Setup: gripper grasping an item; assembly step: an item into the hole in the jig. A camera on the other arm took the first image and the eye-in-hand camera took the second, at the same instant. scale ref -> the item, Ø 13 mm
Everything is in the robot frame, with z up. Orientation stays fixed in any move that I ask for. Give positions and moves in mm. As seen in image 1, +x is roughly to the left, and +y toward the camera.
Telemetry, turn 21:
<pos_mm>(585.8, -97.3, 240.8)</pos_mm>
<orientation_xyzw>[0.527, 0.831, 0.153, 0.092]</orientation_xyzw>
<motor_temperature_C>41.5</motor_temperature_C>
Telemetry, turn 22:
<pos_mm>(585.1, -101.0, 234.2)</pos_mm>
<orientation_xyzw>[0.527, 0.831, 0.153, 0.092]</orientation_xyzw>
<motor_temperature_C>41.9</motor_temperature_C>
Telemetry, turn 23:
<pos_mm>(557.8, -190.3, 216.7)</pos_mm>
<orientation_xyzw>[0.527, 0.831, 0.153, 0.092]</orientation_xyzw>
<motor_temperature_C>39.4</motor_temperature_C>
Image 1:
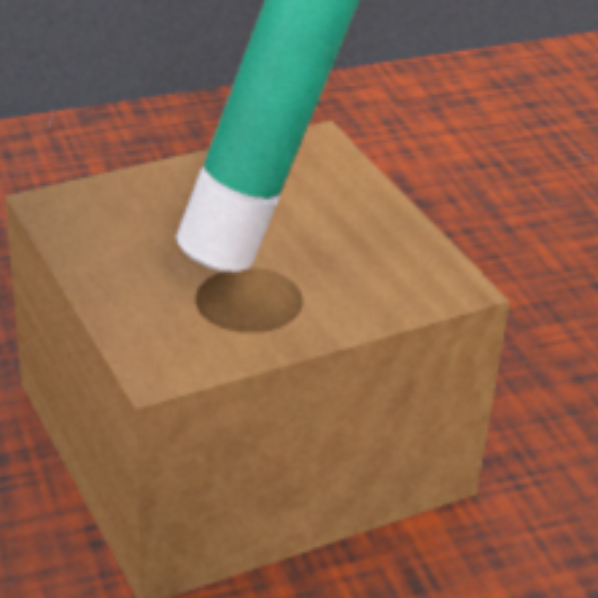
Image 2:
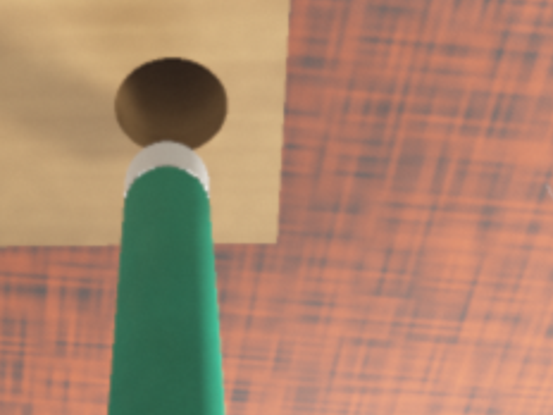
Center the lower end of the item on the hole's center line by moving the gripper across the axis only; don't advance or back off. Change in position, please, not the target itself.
(-6.1, -2.1, 0.0)
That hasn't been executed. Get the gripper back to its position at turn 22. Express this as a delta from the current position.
(27.3, 89.3, 17.5)
